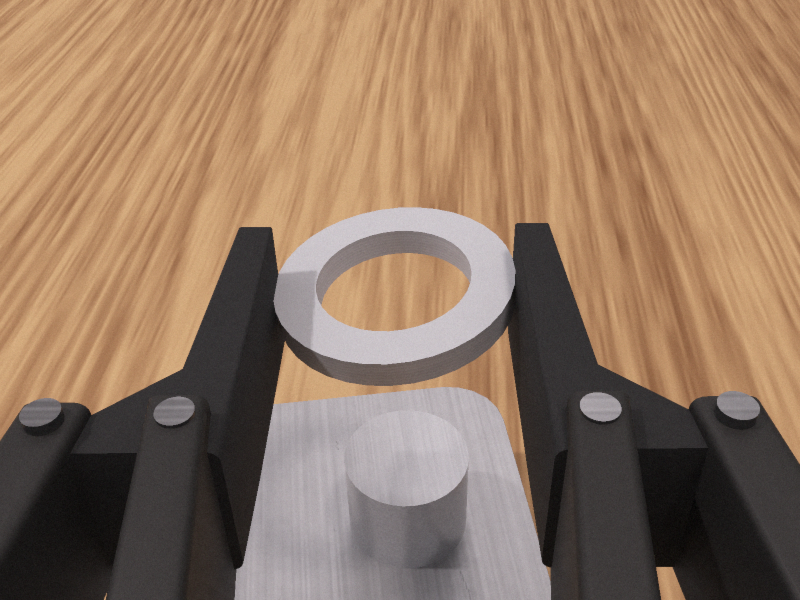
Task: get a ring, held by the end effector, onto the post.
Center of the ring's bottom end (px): [396, 300]
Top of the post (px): [406, 455]
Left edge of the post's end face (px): [344, 457]
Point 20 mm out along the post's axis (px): [404, 379]
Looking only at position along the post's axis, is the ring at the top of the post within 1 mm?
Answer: No
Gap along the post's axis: 39 mm
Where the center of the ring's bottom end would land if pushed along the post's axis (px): [402, 463]
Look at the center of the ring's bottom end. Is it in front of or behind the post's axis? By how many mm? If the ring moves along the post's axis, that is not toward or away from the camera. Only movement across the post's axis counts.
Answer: In front, 2 mm
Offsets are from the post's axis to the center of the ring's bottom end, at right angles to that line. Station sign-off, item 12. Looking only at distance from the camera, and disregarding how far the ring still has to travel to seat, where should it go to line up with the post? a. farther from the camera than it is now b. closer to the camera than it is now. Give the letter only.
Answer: a
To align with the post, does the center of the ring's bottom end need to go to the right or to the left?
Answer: Right
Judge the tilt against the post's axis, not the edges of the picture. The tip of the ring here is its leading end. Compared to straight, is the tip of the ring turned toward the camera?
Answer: No
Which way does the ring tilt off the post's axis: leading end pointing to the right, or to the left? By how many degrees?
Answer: Right, 5 degrees
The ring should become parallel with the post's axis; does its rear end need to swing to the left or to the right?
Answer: Right
